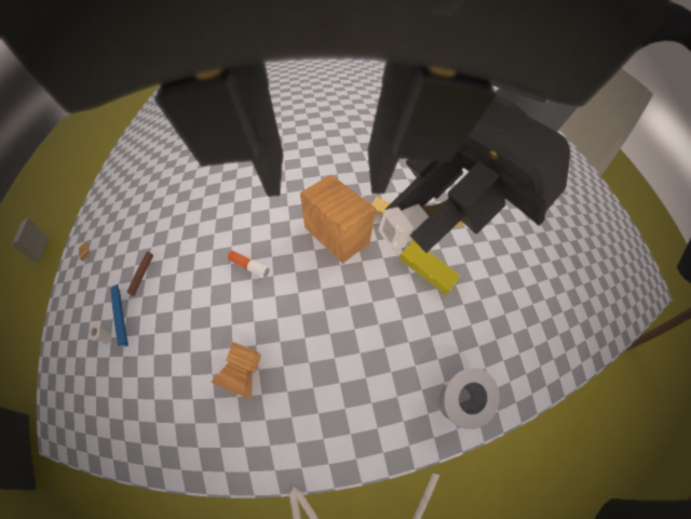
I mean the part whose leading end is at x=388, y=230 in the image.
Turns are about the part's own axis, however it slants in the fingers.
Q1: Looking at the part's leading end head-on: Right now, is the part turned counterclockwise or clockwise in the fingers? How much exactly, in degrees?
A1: Clockwise, 10°

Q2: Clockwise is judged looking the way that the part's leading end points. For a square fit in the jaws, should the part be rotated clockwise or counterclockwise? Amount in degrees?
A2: Clockwise, 10°
